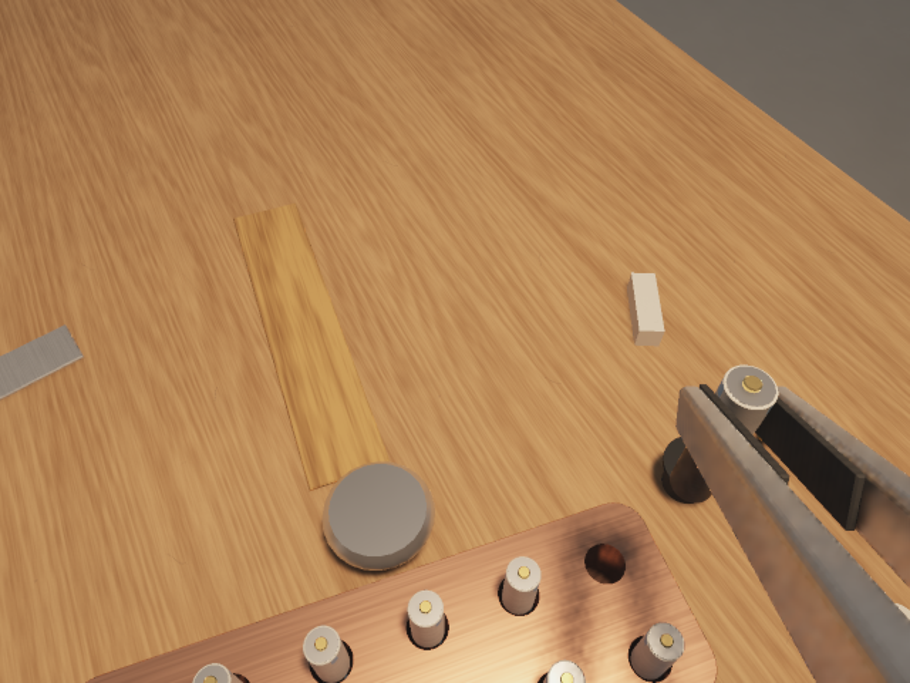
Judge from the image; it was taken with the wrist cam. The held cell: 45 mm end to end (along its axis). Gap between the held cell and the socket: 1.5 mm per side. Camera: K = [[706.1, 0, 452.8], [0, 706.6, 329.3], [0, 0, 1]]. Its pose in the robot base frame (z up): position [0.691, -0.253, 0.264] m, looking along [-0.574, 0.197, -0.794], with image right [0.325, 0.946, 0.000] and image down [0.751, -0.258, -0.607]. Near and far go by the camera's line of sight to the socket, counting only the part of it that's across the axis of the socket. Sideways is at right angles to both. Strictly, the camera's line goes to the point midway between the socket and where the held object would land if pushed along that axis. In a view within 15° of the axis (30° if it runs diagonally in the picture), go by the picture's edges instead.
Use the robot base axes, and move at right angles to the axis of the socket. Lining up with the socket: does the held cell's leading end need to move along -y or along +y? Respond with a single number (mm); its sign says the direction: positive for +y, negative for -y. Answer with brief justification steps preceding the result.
Move right ≈ -9.6 mm, along [0.81, 0.59, 0.00]
Move farther from the camera ≈ -0.9 mm, along [-0.59, 0.81, 0.00]
y: -9.6 × 0.59 + -0.9 × 0.81 = -6.4 mm
Final answer: -6.4
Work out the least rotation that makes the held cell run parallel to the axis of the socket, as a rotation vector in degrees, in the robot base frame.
[0, 0, 0]
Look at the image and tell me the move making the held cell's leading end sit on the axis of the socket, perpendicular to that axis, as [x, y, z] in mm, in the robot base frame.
[-7.2, -6.4, 0.0]
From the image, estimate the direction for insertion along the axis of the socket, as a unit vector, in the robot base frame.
[0.00, 0.00, -1.00]
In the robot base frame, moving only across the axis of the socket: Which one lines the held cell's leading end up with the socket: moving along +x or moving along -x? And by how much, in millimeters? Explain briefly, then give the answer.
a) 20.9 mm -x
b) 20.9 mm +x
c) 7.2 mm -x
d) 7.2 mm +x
Move right ≈ -9.6 mm, along [0.81, 0.59, 0.00]
Move farther from the camera ≈ -0.9 mm, along [-0.59, 0.81, 0.00]
x: -9.6 × 0.81 + -0.9 × -0.59 = -7.2 mm
Final answer: c
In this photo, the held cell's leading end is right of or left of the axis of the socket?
Right
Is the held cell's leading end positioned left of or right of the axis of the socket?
Right
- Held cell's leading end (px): (691, 483)
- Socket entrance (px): (605, 563)
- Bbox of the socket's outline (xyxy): [584, 543, 625, 584]
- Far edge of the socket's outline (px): (614, 547)
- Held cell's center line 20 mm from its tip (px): (715, 444)
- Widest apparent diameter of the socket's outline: 43 px
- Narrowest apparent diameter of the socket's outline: 38 px
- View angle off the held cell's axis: 31 degrees
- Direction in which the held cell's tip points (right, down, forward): [0.00, 0.61, 0.79]
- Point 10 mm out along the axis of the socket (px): (610, 552)
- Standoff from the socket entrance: 70.9 mm
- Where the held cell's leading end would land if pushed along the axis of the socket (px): (632, 578)
